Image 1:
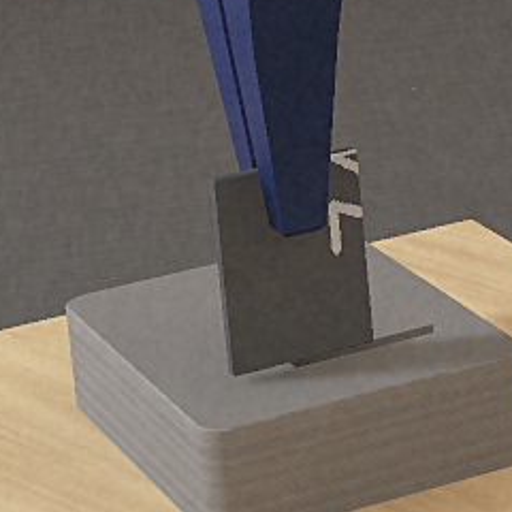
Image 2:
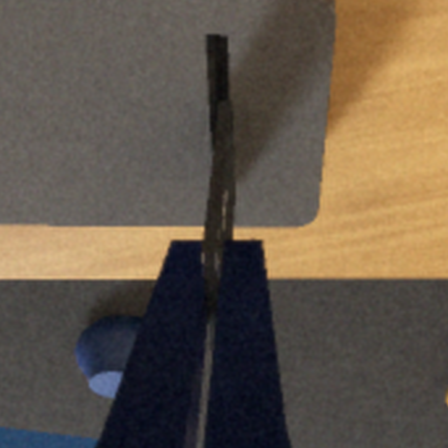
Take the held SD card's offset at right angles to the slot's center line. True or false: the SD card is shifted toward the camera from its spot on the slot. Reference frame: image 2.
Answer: False

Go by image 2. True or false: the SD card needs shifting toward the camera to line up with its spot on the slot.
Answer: True

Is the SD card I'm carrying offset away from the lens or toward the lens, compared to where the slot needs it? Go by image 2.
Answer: It's offset away from the lens.

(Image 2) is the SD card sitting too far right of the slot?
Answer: yes
